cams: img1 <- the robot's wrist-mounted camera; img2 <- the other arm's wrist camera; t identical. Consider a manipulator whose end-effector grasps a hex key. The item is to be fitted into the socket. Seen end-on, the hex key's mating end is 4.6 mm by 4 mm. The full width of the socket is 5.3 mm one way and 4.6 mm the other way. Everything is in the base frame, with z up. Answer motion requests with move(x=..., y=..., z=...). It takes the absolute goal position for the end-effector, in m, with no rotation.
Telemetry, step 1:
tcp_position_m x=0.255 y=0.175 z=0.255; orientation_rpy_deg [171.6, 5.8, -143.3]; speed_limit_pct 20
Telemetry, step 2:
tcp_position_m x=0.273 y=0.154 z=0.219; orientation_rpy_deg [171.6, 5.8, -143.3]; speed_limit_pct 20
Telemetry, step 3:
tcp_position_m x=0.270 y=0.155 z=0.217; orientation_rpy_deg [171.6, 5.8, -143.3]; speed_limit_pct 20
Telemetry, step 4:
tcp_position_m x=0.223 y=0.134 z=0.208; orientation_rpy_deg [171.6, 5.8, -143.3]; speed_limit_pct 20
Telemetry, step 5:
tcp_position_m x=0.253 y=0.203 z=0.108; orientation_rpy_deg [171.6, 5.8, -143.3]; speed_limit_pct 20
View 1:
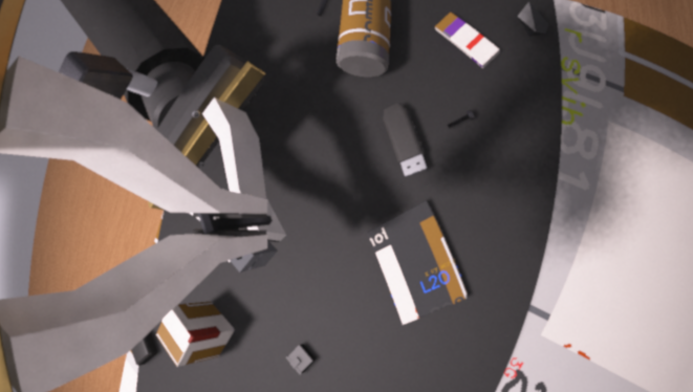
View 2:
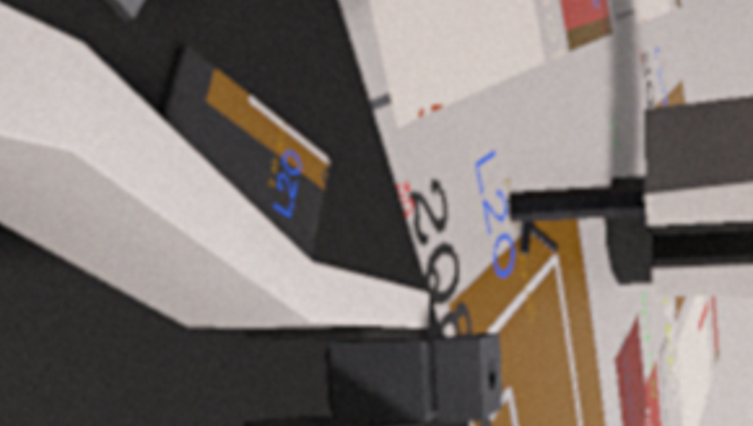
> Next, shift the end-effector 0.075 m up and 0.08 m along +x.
move(x=0.333, y=0.203, z=0.183)
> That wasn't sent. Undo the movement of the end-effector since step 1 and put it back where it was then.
move(x=0.255, y=0.175, z=0.255)
